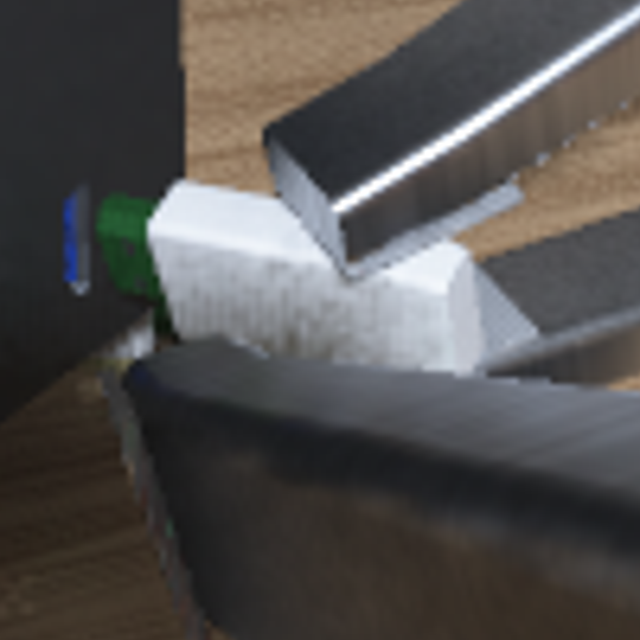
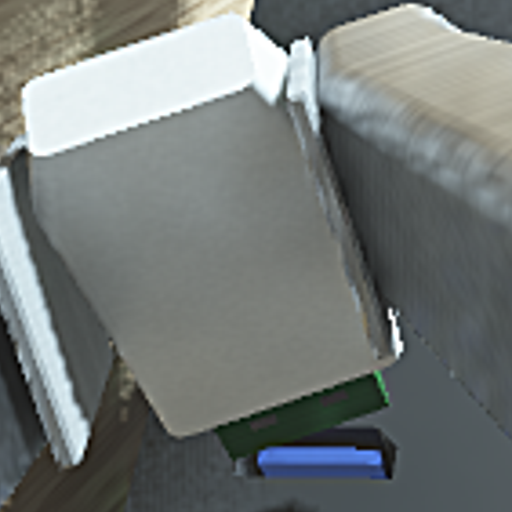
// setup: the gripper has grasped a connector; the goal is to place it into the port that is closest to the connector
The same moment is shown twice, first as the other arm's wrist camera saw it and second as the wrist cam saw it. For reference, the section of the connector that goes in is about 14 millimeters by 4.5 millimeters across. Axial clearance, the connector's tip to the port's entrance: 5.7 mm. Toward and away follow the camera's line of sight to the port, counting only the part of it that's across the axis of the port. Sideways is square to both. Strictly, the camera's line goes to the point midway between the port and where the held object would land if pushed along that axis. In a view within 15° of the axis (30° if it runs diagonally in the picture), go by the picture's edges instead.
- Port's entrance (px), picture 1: (77,241)
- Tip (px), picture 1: (113,247)
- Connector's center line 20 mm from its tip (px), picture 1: (259,277)
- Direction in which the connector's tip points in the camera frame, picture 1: [-0.86, -0.18, 0.49]
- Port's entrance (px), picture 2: (317,451)
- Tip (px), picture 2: (306,413)
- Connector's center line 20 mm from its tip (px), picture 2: (241,285)
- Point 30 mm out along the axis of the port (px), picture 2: (218,260)
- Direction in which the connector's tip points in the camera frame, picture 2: [0.20, 0.70, 0.69]
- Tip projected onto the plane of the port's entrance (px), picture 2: (323,445)
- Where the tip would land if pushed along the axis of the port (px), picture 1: (74,239)

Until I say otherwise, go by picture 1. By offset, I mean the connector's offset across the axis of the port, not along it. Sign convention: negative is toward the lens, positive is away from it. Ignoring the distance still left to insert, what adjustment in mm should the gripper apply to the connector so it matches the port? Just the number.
1

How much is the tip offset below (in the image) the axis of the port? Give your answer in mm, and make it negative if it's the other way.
0

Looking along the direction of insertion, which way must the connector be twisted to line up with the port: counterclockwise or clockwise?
clockwise

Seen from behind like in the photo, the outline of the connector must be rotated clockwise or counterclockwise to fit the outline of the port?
clockwise

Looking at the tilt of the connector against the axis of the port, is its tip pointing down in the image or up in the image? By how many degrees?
0.0 deg

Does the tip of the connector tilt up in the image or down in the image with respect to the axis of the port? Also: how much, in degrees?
0.0 deg
